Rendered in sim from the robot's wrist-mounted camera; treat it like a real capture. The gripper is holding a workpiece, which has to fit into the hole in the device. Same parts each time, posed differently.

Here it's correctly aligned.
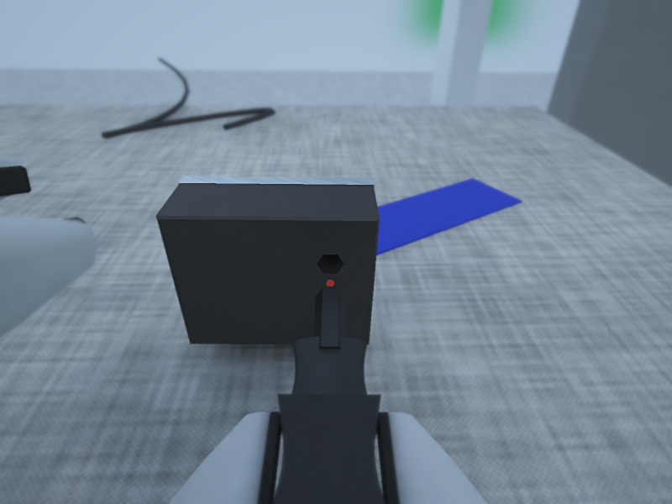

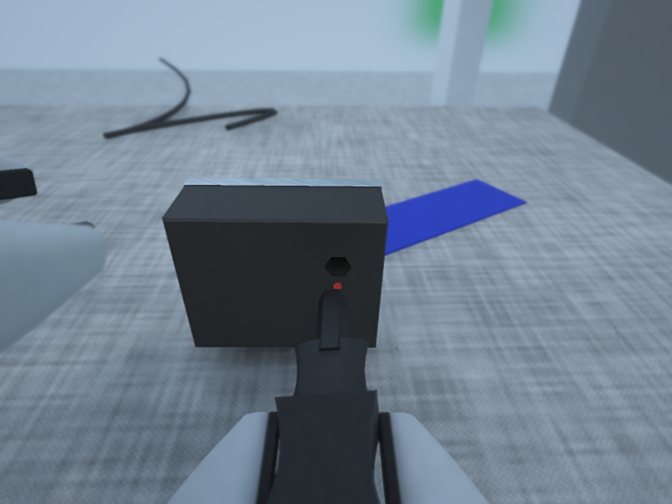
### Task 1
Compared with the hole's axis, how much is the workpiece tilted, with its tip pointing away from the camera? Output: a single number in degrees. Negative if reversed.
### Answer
+2
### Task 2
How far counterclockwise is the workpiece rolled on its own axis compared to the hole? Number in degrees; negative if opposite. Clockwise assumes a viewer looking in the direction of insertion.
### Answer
+8
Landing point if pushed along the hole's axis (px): x=332, y=270

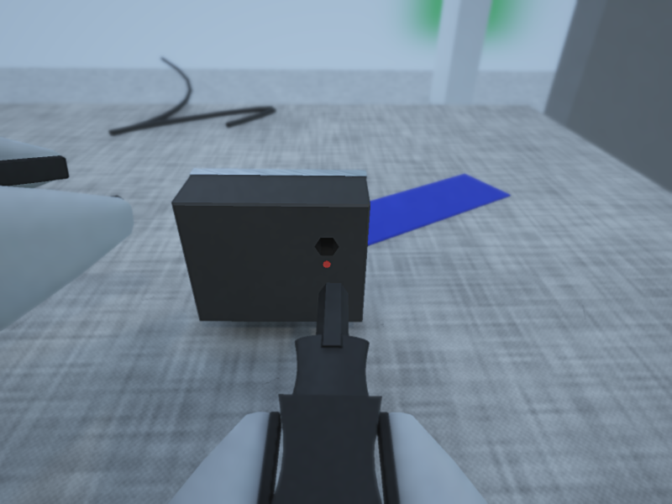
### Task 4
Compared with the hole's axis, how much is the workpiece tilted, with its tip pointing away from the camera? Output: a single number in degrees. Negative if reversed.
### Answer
-2
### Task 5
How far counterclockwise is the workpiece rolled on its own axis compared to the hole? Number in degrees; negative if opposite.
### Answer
0
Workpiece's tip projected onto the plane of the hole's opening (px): x=333, y=234

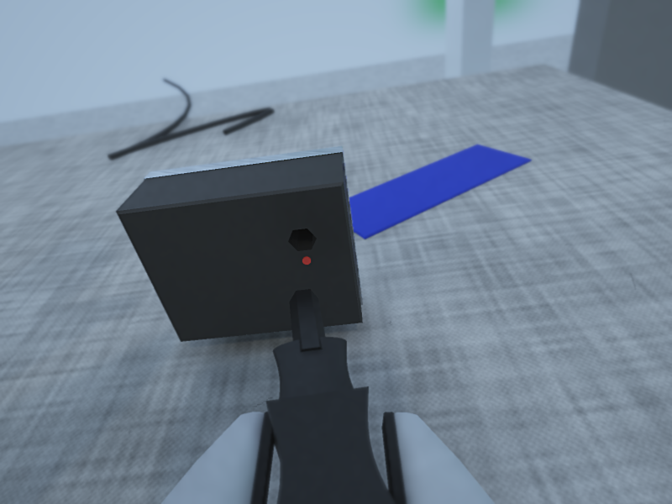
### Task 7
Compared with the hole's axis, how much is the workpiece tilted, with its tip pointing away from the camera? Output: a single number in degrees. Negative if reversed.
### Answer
+2
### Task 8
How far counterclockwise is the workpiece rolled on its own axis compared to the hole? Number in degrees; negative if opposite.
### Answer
-7
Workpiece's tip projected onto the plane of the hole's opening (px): x=306, y=269

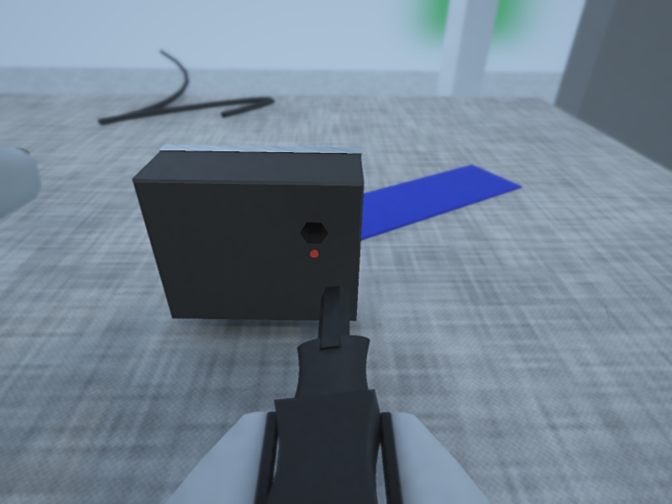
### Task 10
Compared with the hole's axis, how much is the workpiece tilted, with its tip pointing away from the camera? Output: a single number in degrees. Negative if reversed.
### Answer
0
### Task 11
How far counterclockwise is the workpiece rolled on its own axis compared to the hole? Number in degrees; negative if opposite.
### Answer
+12
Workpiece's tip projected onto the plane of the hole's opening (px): x=335, y=261

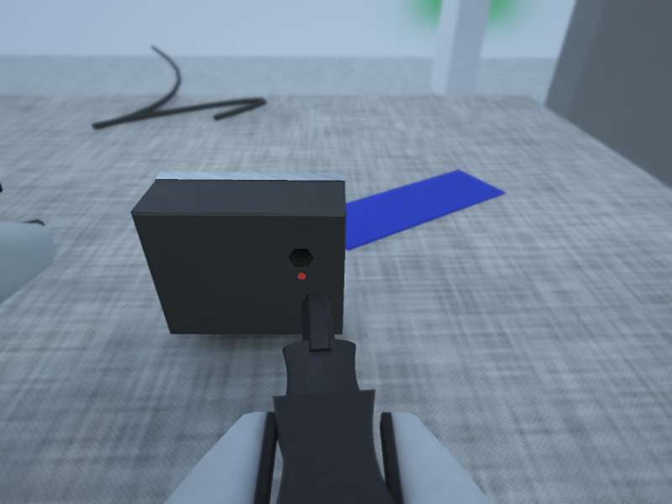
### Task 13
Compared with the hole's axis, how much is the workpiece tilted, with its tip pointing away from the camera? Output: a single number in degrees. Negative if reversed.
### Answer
+5
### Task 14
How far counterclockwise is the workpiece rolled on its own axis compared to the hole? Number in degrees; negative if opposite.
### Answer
0
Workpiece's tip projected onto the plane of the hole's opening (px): x=317, y=258

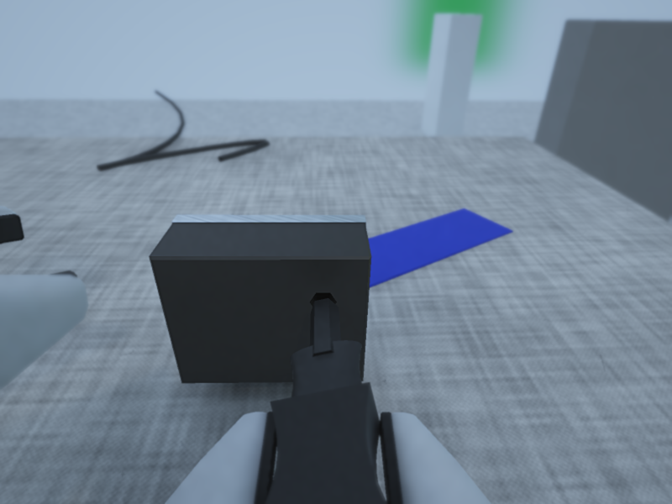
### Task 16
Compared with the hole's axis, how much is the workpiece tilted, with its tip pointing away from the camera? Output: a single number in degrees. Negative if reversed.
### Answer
+4
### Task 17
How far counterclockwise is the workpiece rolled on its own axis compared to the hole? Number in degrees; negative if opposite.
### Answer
+13
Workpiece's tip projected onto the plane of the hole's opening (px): x=324, y=290

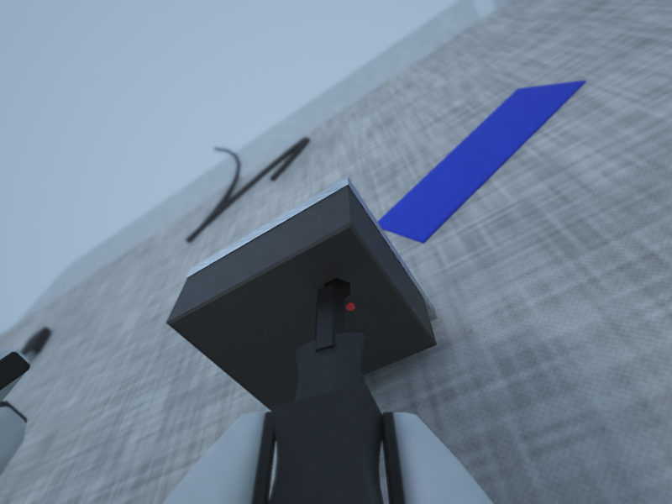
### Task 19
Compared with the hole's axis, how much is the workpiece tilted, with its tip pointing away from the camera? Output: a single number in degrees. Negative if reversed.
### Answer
0
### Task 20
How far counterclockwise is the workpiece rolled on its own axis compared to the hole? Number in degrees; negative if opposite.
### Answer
-12
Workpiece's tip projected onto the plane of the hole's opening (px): x=330, y=293
